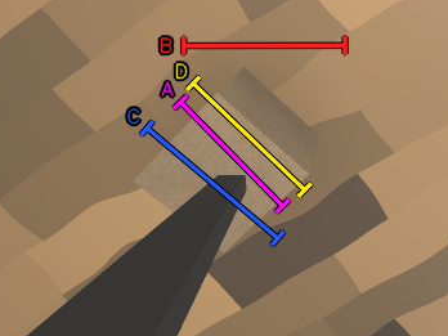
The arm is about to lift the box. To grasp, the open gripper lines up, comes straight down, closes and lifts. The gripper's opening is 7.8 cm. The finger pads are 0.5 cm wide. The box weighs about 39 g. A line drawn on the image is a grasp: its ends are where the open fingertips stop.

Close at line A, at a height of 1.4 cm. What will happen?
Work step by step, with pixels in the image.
Open fingertips: (180, 102) and (282, 205)
Way in: clear.
The fingers overlap it by 3.3 cm from their tips.
Width at the pads: 5.5 cm
Once gripped, the pads press on it about 5° from head-on.
Weight: about 39 g
Center of mass: (234, 156), 0.5 cm horizontally from the middle of where it's gripped
The pads can hold that.
Answer: It's held firmly, and lifts cleanly.
